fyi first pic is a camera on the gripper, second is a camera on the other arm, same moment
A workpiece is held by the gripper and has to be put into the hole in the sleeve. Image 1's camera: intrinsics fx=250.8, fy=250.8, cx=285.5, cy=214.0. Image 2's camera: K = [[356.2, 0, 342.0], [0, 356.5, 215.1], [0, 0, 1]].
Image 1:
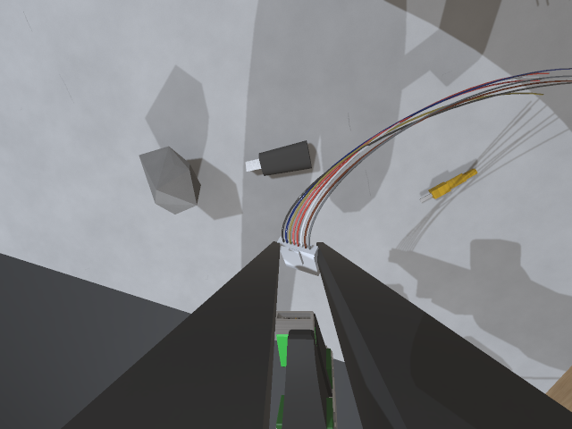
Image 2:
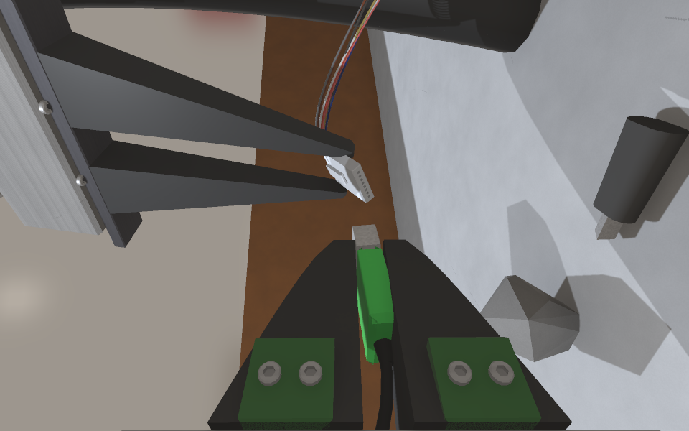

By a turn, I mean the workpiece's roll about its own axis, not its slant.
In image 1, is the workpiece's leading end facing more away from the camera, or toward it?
away

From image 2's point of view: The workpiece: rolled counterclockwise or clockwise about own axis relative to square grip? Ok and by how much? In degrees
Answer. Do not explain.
counterclockwise, 25 degrees

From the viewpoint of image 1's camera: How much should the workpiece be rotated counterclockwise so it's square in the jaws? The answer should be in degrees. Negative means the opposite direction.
25

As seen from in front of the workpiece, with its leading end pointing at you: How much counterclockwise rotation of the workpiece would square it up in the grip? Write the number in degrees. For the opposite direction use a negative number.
-25
